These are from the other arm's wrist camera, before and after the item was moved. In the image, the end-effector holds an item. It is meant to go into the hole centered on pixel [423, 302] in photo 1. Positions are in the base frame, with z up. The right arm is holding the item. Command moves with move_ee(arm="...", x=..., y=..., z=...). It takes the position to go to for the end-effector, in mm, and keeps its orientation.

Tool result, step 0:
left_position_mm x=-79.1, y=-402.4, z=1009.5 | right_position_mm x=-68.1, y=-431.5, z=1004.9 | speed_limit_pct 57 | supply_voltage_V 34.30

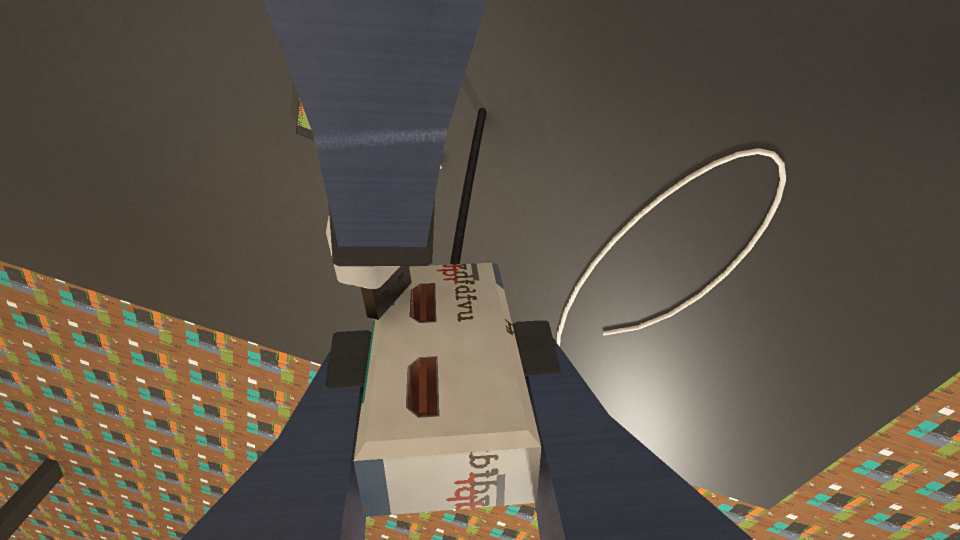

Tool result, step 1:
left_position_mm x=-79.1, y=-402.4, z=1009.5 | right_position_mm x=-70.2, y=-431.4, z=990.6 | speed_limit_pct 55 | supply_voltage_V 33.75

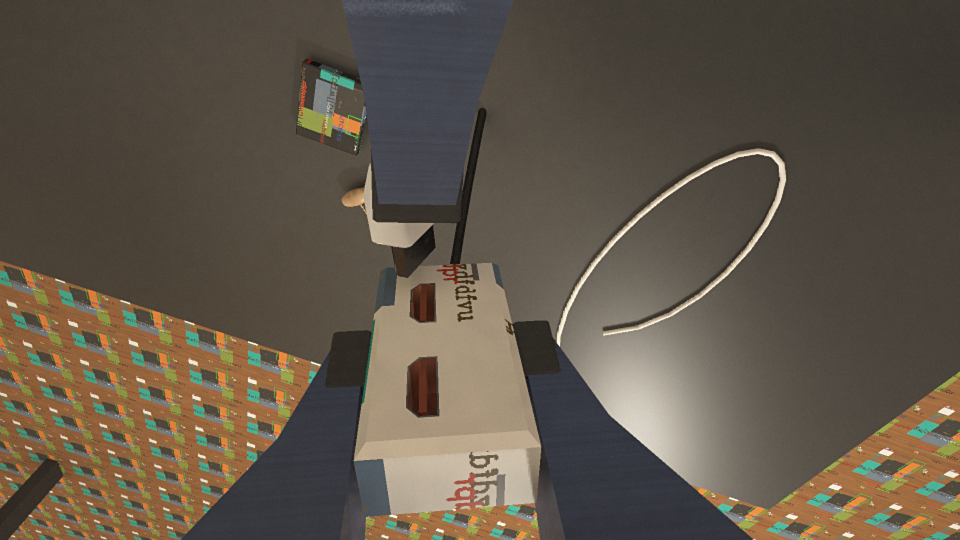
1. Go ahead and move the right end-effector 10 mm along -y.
move_ee(arm="right", x=-70.2, y=-441.4, z=990.6)

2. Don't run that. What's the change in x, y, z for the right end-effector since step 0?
x=-2.1, y=0.1, z=-14.3

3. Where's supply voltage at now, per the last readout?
33.75 V
